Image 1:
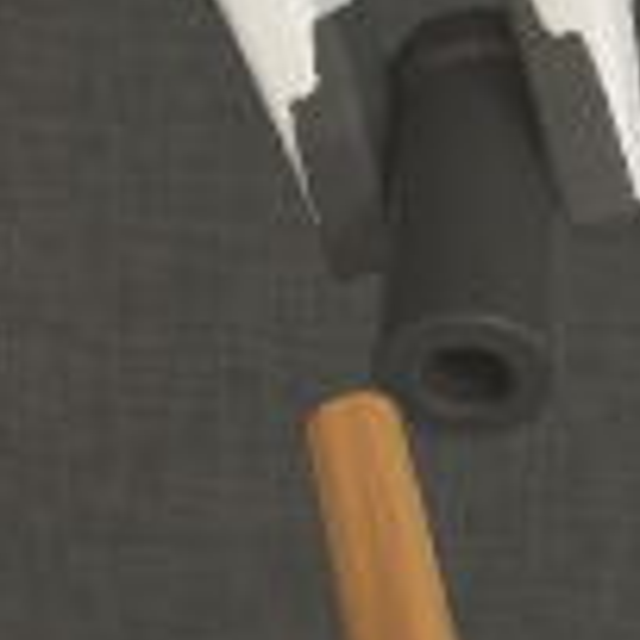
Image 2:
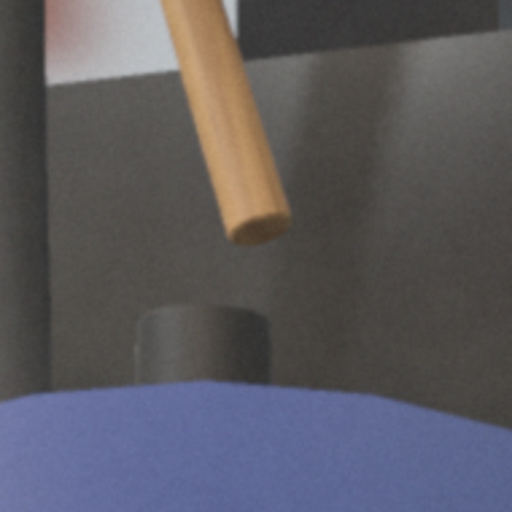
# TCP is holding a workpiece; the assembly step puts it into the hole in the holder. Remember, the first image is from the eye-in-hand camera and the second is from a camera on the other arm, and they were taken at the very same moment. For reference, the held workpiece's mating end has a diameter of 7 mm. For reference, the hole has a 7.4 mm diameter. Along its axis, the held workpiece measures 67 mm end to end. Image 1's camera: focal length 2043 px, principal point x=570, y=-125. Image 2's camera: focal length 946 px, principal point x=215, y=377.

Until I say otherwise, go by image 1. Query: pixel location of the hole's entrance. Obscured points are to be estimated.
x=466, y=380
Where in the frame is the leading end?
x=352, y=421
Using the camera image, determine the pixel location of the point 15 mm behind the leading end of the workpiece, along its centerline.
x=390, y=590
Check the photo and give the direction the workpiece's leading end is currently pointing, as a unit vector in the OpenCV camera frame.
[-0.26, -0.57, 0.78]
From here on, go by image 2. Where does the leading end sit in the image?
x=261, y=232
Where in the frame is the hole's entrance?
x=204, y=322
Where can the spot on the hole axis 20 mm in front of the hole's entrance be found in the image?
x=204, y=156
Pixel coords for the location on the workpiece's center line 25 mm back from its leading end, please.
x=202, y=38
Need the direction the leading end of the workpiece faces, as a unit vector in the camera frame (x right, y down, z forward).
[0.25, 0.92, -0.28]
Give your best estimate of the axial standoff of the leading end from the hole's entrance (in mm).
8 mm
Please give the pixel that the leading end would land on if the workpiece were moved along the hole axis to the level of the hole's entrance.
x=262, y=304
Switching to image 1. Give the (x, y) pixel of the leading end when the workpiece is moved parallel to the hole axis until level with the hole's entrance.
x=362, y=339
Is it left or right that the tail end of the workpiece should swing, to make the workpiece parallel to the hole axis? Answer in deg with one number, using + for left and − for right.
+15
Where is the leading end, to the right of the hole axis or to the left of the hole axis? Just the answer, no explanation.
left
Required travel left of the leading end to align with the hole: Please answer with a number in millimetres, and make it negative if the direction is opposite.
-8
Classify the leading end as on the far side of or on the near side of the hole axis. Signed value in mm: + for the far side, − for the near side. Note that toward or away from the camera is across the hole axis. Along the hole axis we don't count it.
-4
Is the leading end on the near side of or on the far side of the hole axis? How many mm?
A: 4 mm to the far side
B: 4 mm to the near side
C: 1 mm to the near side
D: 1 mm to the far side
B
